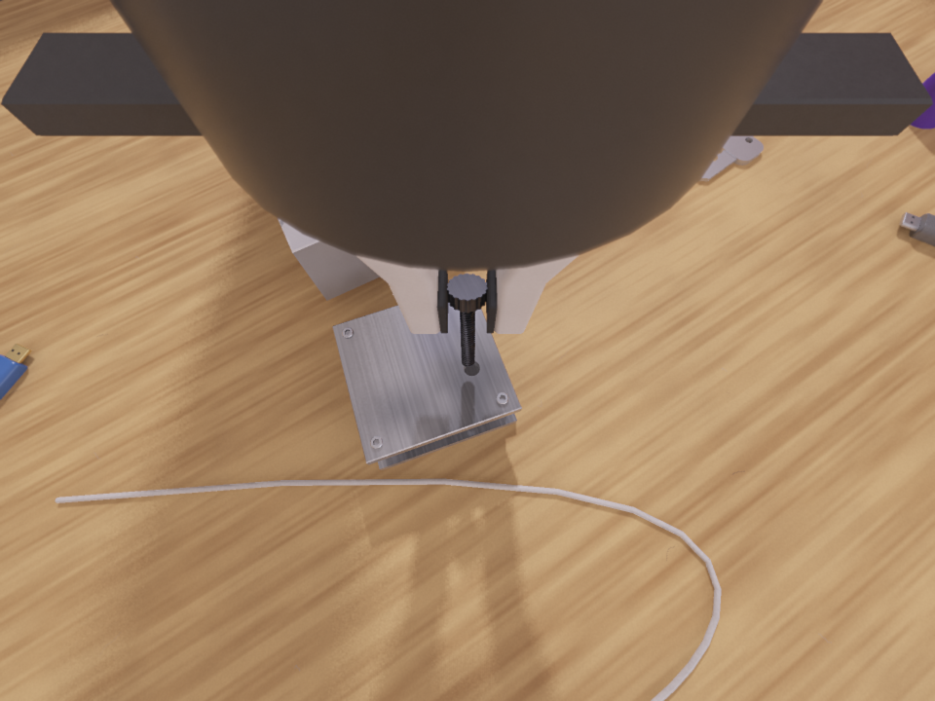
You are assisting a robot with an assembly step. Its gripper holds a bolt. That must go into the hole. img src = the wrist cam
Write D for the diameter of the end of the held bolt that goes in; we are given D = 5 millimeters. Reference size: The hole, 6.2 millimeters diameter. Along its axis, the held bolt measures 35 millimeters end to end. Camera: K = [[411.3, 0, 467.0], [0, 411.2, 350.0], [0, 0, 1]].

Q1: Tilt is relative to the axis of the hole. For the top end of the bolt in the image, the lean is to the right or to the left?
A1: right
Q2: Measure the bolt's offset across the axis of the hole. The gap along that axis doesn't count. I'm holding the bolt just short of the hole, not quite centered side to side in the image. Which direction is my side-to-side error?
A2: Leftward.
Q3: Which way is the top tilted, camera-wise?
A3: Away from the camera.
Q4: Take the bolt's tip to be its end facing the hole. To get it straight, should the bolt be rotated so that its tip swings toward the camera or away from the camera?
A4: Away from the camera
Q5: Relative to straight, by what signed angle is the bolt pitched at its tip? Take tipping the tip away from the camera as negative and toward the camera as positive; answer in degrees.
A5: +19°
